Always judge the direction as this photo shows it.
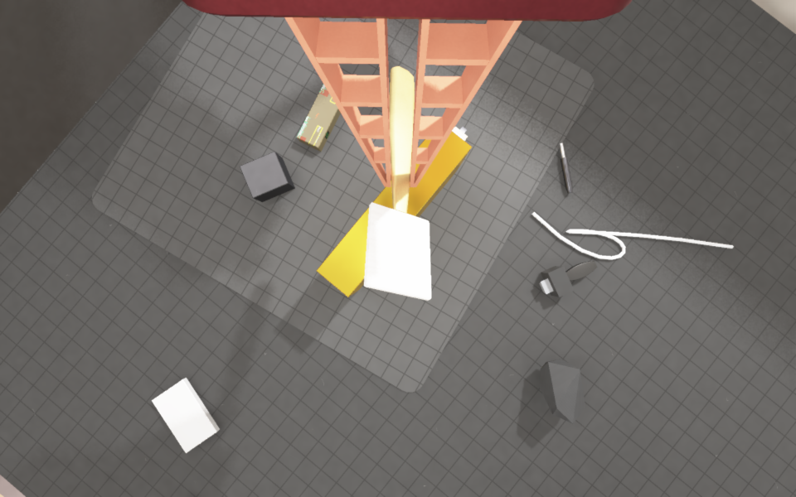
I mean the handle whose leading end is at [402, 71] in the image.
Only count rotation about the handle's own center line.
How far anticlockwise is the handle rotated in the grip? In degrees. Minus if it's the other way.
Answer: -28.6
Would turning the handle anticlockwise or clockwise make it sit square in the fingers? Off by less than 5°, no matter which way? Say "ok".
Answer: Anticlockwise
